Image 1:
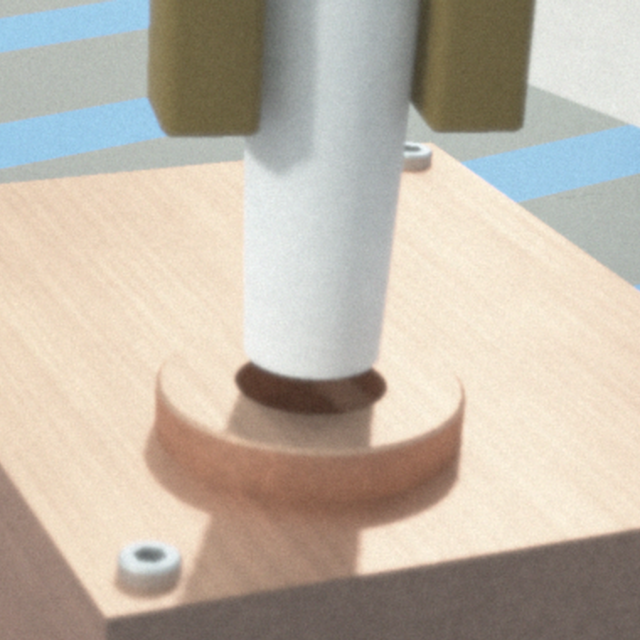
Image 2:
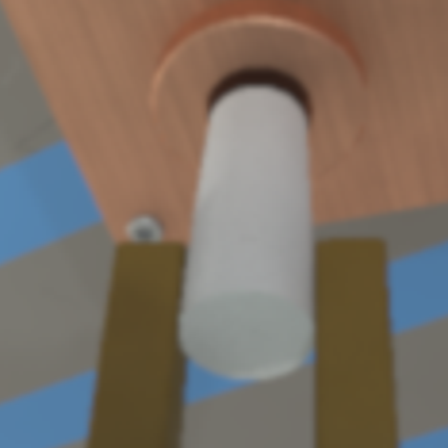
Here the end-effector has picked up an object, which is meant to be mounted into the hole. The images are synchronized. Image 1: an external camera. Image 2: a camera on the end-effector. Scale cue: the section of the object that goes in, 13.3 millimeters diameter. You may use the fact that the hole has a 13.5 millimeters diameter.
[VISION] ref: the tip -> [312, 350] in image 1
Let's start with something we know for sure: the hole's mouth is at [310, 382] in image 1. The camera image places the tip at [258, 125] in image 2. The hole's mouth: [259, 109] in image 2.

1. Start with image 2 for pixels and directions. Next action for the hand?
It's lined up and straight, so guide it straight in.
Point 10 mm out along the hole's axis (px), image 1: [317, 276]
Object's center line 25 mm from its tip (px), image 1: [328, 72]
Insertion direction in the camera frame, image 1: [-0.04, 0.89, 0.46]
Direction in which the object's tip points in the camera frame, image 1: [-0.04, 0.89, 0.46]
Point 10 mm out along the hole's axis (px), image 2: [256, 161]
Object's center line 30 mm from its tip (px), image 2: [248, 306]
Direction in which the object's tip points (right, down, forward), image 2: [-0.05, -0.72, 0.69]
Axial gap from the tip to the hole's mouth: 3.1 mm
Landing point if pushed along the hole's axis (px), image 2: [258, 110]
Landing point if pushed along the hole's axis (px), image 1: [310, 382]
